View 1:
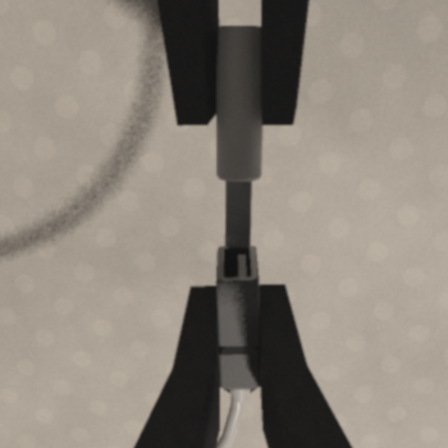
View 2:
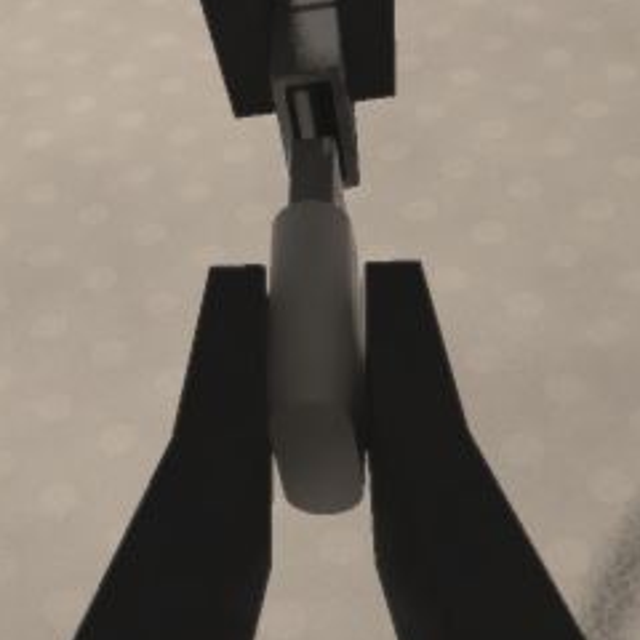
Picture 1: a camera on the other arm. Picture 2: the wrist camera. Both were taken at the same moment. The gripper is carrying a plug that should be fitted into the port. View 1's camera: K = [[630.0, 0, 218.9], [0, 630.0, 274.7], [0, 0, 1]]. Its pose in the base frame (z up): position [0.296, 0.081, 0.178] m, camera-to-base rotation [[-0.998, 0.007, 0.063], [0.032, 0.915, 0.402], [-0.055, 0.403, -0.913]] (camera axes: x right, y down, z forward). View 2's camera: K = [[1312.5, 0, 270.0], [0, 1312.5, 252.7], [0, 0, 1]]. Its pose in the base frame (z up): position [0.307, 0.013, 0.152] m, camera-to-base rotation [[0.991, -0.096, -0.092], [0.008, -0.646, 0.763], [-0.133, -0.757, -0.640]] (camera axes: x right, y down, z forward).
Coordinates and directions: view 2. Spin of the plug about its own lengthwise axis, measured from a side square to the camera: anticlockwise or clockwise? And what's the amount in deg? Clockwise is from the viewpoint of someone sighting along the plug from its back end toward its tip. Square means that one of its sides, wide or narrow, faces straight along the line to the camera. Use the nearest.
8° anticlockwise

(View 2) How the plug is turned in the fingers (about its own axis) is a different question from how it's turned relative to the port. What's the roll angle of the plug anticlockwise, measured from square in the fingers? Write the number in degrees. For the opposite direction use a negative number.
7

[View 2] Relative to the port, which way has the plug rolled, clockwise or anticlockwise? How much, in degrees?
1° clockwise

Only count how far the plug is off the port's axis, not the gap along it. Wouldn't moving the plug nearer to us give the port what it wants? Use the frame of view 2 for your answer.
Yes

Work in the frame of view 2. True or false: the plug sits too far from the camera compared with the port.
True

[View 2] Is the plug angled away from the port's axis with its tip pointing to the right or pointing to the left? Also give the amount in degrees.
1° right

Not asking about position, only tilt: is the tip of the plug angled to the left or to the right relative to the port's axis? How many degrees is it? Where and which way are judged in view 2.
1° right

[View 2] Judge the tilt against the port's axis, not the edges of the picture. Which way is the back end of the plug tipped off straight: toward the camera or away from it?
The back end is tipped away from the camera.
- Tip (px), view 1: (237, 237)
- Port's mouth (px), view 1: (237, 262)
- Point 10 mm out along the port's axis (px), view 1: (235, 209)
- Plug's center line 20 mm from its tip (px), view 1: (239, 125)
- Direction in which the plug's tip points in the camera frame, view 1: [-0.01, 0.94, 0.35]
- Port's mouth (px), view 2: (316, 134)
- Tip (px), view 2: (319, 181)
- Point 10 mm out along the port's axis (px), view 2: (317, 189)
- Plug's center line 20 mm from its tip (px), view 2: (318, 322)
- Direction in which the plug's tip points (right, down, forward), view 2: [0.03, -0.69, 0.72]
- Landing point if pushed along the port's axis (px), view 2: (319, 164)
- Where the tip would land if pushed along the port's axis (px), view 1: (238, 253)

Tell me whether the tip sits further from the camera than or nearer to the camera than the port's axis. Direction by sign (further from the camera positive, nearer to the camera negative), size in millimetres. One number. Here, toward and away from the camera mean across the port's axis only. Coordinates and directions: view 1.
4

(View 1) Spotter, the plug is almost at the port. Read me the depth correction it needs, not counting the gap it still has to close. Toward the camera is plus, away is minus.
+4 mm
